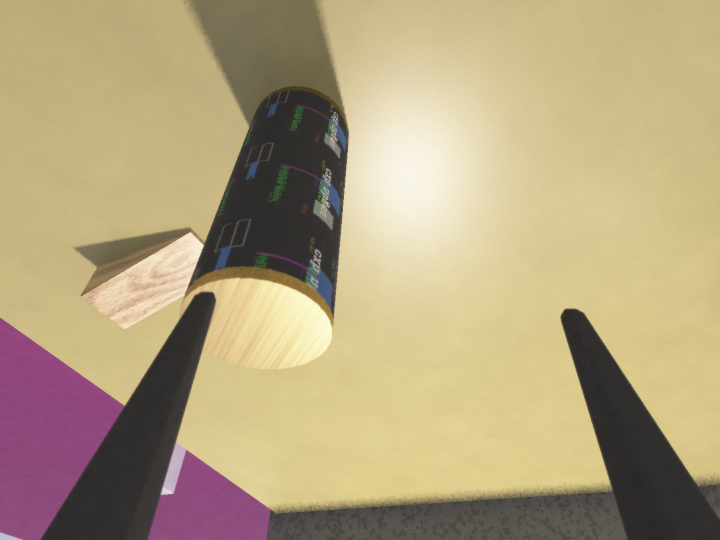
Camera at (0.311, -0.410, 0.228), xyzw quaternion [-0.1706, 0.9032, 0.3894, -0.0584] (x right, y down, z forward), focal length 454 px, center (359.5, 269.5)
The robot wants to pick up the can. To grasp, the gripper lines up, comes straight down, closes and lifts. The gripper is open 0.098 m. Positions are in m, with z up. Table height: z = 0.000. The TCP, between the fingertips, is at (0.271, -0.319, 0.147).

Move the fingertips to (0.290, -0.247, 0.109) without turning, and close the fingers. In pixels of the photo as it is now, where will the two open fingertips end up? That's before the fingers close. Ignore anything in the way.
(168, 317) and (392, 328)

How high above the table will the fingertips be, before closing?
0.109 m

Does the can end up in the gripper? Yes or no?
No

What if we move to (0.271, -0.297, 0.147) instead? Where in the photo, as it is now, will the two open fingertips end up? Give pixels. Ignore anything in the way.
(205, 338) and (516, 353)

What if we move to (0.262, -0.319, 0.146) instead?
(246, 301) and (585, 317)
